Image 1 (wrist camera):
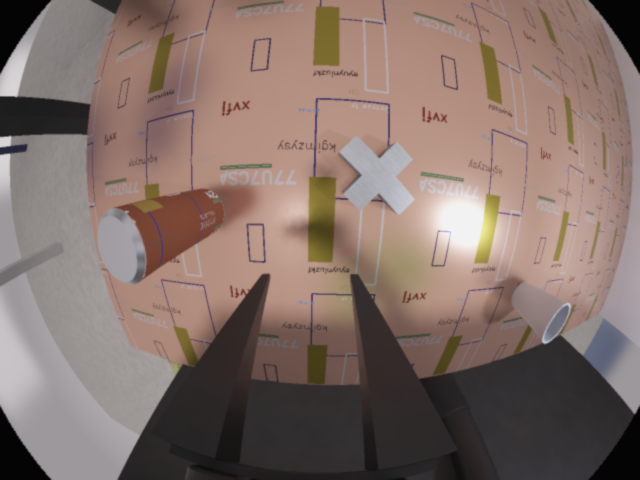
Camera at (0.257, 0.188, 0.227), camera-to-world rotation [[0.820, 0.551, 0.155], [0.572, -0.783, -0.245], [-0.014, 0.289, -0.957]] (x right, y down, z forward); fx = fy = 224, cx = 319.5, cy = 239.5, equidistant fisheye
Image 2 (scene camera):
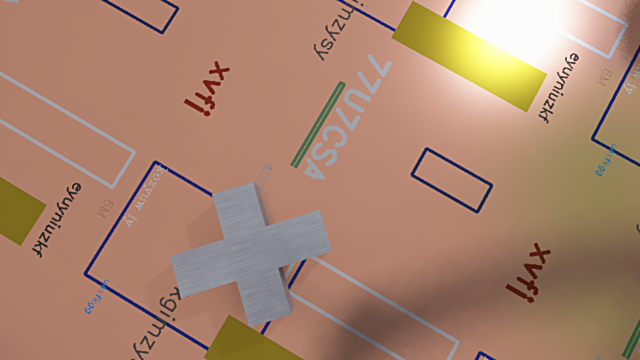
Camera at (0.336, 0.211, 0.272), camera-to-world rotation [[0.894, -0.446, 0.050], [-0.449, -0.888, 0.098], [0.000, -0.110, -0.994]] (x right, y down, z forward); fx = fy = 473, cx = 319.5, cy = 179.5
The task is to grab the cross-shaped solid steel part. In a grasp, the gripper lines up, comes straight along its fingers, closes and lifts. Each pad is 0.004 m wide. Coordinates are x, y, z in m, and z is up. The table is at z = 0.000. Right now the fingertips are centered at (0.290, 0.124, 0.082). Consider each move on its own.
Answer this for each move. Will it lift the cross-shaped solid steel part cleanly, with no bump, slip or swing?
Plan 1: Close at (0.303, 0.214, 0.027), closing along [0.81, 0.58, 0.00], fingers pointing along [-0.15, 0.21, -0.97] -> No
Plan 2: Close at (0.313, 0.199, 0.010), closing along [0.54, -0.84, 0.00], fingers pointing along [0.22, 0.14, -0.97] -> No
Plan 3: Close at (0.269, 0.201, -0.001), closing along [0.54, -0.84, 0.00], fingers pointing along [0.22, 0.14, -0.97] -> No
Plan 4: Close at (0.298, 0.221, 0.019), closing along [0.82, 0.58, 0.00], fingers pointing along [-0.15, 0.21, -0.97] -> Yes
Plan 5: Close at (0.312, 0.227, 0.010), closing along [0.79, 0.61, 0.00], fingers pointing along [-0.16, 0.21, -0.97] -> No
